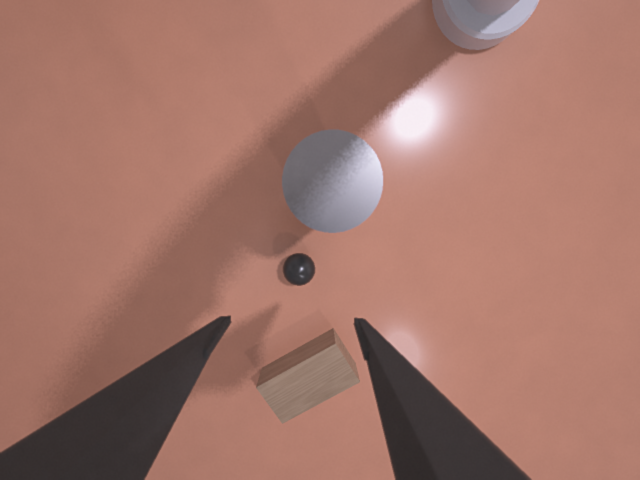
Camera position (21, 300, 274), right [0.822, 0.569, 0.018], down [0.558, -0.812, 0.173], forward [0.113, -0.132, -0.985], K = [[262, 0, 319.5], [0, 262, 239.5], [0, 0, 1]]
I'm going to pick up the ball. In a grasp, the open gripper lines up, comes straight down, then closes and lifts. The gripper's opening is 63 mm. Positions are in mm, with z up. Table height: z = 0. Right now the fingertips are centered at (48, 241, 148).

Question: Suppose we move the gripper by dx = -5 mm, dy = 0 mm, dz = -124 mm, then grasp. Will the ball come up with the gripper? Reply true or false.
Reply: false

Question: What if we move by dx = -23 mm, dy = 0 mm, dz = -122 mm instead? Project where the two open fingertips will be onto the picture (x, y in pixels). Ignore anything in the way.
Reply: (250, 246) and (316, 248)

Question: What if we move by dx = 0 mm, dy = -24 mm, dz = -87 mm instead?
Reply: (248, 293) and (322, 294)

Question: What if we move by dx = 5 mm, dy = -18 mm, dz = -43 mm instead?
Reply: (243, 313) and (335, 314)
